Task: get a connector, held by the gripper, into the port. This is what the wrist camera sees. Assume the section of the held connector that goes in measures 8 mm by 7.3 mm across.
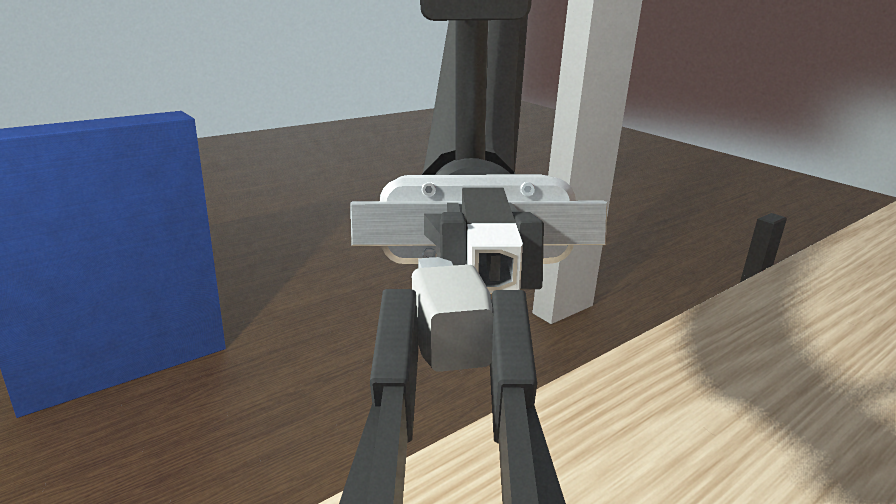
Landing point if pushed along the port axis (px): [434, 269]

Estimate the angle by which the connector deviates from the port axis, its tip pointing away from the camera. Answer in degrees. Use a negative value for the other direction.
1

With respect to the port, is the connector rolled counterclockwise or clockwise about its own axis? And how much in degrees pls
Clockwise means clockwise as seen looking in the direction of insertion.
0 deg
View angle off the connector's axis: 25 deg
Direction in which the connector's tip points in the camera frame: [-0.18, -0.36, 0.92]
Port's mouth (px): [495, 270]

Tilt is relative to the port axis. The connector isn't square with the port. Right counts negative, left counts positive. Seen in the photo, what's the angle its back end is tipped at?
-9°

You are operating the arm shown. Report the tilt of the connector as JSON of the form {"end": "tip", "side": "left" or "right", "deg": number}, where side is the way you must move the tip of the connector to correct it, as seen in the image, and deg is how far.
{"end": "tip", "side": "right", "deg": 9}
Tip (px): [434, 273]
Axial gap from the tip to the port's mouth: 2 mm

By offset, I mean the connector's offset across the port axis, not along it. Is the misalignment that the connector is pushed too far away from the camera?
No

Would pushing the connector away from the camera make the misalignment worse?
No
